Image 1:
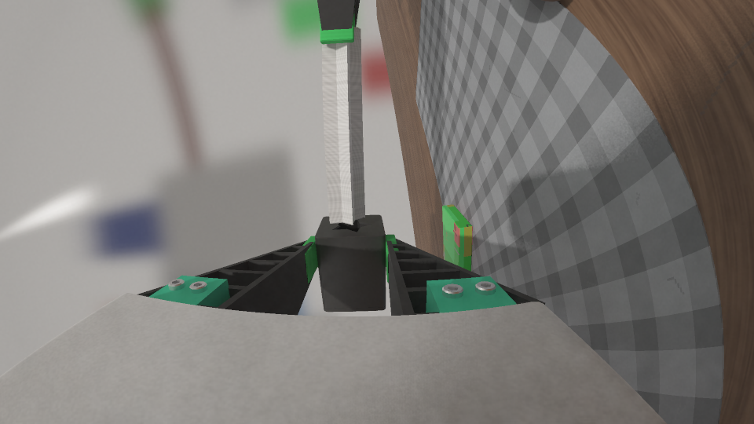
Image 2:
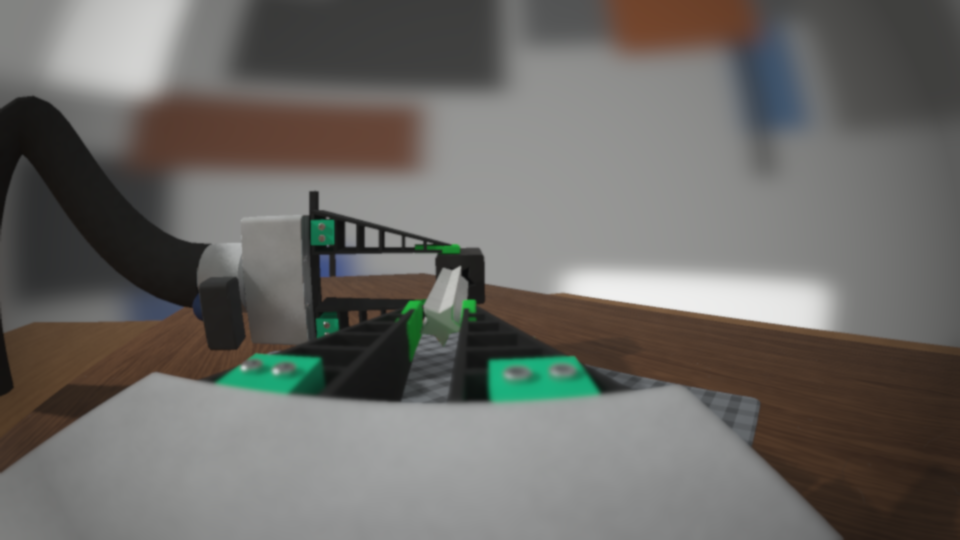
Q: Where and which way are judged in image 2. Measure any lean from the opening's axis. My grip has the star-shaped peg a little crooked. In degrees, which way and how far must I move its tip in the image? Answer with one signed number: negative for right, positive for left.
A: 2°
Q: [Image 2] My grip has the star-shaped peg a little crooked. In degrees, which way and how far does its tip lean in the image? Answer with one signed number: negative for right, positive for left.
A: -2°
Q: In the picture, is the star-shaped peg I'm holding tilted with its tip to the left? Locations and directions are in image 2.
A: No
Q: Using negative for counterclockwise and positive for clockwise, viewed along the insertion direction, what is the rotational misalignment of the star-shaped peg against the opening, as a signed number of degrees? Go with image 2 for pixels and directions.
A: -5°
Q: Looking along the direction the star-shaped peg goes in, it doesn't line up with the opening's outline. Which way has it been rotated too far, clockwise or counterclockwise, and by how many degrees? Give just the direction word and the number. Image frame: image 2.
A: counterclockwise 5
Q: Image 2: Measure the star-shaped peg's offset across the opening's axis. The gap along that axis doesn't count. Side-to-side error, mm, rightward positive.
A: -5 mm
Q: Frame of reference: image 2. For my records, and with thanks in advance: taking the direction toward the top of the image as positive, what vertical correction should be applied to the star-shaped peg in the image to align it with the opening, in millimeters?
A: -2 mm
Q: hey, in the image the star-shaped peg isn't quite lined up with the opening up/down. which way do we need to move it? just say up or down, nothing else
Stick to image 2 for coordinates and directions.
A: down
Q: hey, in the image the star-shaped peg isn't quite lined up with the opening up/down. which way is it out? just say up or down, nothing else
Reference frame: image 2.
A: up
